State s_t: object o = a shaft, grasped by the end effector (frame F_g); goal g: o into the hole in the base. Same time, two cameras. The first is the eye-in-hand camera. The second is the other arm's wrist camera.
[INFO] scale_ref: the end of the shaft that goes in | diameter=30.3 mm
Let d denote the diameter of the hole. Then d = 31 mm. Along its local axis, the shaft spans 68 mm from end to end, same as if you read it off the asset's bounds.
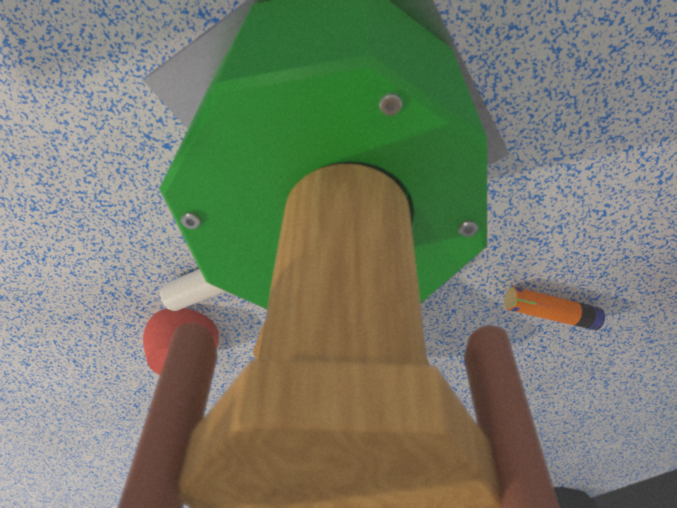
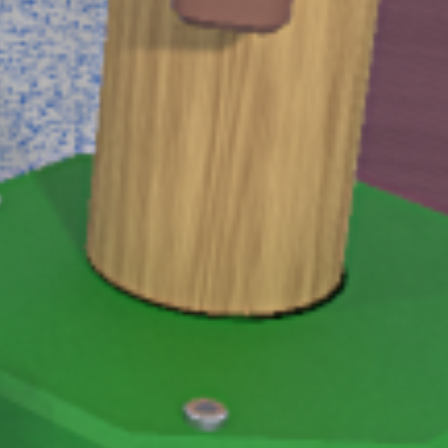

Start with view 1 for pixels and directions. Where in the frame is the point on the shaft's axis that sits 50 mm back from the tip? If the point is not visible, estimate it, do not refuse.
[341, 395]
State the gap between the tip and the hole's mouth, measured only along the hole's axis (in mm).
1.2 mm
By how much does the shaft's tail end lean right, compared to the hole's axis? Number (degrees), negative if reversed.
-1
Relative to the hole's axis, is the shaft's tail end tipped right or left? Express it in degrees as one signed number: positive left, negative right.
1
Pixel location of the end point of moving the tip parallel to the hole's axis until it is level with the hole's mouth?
[347, 214]
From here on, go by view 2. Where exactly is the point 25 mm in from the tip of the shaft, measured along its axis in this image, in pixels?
[236, 57]
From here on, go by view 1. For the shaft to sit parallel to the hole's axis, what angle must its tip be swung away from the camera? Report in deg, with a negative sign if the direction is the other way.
0
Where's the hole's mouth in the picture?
[350, 215]
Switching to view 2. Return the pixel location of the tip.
[213, 255]
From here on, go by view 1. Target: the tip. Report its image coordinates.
[347, 217]
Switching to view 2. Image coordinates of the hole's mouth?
[216, 262]
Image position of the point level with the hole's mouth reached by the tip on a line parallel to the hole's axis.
[212, 264]
